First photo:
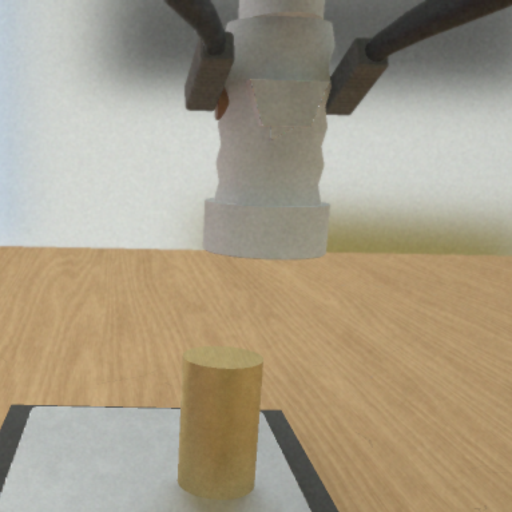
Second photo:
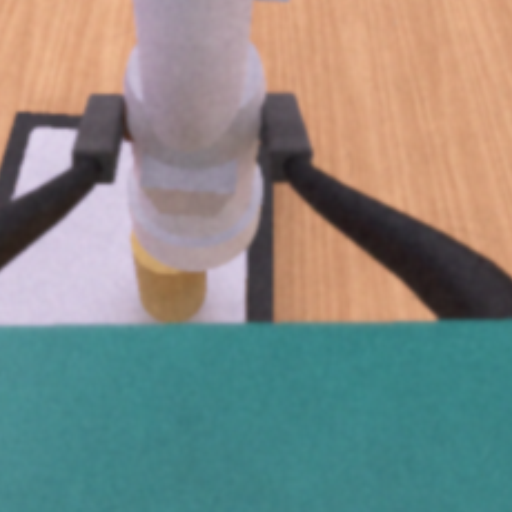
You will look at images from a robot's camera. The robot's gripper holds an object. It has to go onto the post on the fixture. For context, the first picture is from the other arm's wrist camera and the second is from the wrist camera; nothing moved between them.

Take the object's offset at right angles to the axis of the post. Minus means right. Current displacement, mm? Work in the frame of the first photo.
-8 mm
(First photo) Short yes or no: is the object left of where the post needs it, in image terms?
No
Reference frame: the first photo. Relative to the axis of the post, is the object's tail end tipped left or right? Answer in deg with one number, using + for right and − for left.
0
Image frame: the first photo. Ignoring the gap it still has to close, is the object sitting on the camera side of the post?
Yes
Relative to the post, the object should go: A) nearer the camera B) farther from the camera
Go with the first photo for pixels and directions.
B
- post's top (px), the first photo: (222, 356)
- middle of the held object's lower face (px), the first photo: (263, 250)
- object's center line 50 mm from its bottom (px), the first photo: (278, 31)
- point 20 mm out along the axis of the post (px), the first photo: (227, 282)
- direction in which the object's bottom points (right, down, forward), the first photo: [-0.03, 0.97, 0.25]
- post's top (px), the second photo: (169, 236)
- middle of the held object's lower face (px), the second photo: (194, 210)
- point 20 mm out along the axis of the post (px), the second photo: (167, 200)
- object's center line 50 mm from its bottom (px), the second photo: (194, 72)
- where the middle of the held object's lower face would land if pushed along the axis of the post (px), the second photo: (194, 264)
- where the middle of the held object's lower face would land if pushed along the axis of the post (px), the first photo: (255, 365)
